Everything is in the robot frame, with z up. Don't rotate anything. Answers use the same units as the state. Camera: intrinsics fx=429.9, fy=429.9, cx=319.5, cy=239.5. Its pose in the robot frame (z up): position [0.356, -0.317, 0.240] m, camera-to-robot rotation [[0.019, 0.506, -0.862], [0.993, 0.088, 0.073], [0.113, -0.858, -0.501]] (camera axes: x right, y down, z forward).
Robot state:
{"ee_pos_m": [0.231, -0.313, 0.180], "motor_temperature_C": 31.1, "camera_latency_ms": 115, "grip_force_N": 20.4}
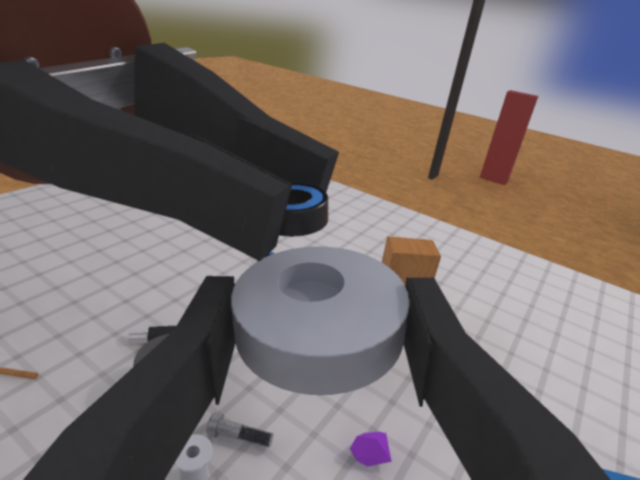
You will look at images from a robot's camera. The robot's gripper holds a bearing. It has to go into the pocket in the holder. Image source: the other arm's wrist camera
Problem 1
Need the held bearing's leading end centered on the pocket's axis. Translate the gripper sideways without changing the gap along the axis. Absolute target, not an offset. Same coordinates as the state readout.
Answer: [0.235, -0.307, 0.181]
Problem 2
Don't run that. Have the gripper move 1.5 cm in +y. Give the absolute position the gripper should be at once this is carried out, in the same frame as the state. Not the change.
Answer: [0.231, -0.298, 0.180]
